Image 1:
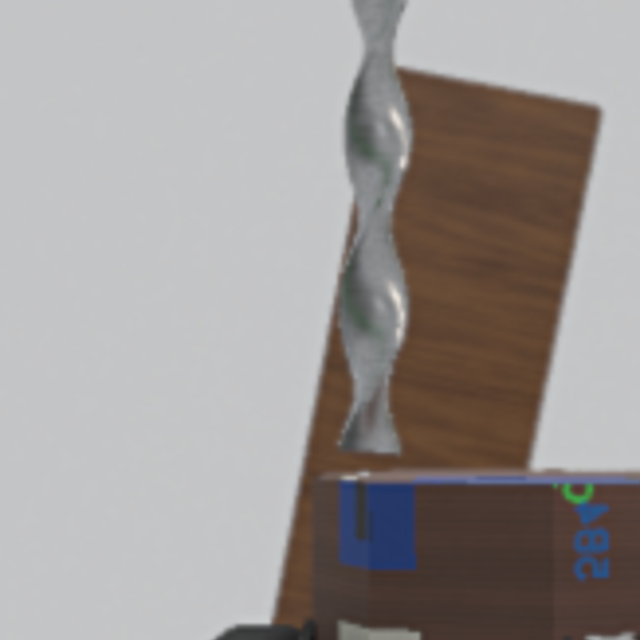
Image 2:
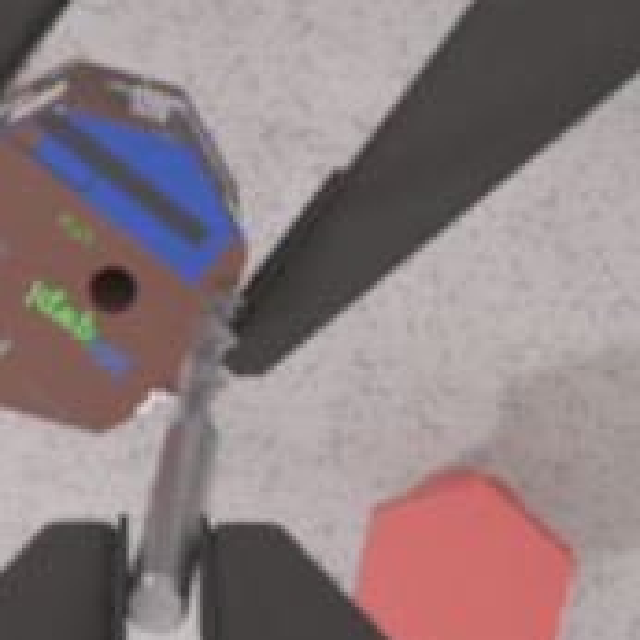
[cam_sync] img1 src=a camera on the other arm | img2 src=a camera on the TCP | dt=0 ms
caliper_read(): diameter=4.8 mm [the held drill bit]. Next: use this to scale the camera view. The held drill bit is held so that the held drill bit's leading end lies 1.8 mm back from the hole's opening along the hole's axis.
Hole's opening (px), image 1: (503, 476)
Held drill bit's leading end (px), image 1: (370, 453)
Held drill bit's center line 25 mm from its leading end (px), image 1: (377, 99)
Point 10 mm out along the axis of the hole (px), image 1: (502, 338)
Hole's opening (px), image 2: (113, 290)
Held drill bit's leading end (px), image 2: (221, 297)
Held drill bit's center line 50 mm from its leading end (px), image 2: (180, 494)
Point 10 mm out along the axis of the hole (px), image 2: (110, 313)
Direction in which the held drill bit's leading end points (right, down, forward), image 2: [0.12, -0.38, 0.92]
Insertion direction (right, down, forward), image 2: [0.03, -0.30, 0.95]
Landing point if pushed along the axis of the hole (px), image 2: (221, 293)
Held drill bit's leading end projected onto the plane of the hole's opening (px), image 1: (370, 479)
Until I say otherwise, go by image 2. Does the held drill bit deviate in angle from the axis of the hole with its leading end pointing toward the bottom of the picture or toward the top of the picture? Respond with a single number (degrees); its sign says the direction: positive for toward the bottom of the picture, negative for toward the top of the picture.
-5
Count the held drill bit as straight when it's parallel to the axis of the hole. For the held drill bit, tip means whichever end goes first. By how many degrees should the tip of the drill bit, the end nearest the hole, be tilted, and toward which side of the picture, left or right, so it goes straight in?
5° to the left
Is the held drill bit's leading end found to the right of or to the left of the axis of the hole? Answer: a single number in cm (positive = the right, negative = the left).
+1.13
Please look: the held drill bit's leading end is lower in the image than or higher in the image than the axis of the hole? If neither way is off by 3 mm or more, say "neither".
neither
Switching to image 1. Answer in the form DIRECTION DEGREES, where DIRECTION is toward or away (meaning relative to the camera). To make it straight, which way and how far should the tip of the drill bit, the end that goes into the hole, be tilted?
away 7
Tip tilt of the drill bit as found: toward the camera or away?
As found, the tip is tilted 7° toward the camera.
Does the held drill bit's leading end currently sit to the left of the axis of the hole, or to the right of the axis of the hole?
Left
